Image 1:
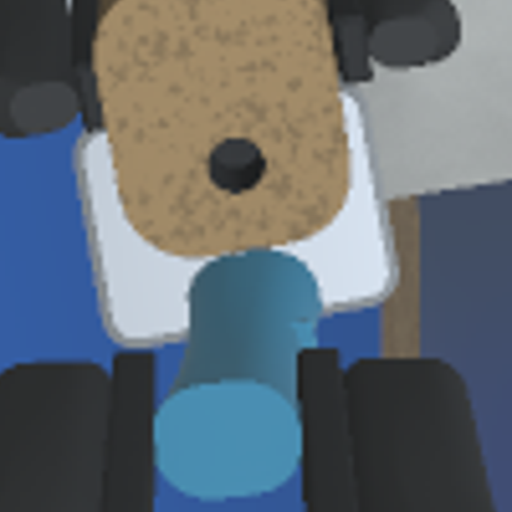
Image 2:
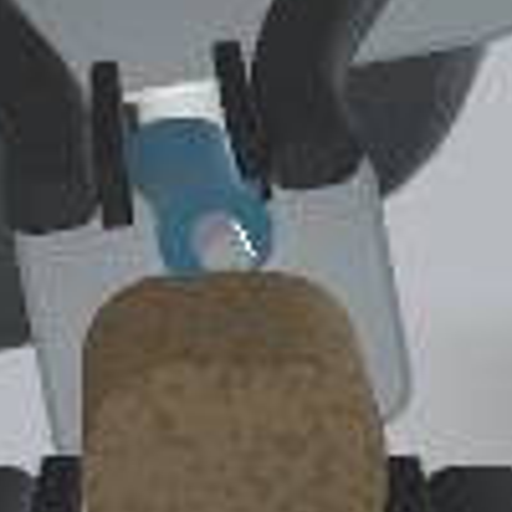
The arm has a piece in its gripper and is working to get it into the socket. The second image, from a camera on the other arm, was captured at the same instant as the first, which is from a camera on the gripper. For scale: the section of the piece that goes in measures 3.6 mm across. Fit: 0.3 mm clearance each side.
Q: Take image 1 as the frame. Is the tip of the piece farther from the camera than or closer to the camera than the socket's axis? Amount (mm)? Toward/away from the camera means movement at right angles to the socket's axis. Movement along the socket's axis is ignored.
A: farther, 0.1 mm
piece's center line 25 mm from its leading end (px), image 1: (228, 429)
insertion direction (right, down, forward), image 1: [0.01, -0.23, 0.97]
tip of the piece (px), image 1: (261, 270)
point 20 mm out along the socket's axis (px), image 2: (208, 269)
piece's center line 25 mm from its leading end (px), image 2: (181, 164)
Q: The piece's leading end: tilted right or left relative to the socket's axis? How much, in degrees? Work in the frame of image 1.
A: right, 5 degrees
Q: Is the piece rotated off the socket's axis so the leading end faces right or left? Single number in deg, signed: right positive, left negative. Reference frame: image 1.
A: 5
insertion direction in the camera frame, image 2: [0.06, 0.26, -0.96]
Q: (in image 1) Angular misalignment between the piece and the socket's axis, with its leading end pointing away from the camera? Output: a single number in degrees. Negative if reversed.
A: 0
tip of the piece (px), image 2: (227, 260)
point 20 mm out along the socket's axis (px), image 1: (238, 264)
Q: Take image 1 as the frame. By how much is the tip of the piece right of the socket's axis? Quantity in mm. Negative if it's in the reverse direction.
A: 1.4
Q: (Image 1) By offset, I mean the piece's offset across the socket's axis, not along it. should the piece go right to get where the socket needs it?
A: no
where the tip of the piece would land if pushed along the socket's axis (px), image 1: (255, 166)
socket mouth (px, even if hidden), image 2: (224, 373)
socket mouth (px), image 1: (236, 165)
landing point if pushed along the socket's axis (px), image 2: (247, 369)
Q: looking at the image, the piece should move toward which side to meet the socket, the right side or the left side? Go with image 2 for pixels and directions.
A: the left side
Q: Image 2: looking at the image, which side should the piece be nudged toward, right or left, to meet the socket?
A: left
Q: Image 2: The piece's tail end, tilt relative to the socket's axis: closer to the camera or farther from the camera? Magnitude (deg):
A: 0 degrees
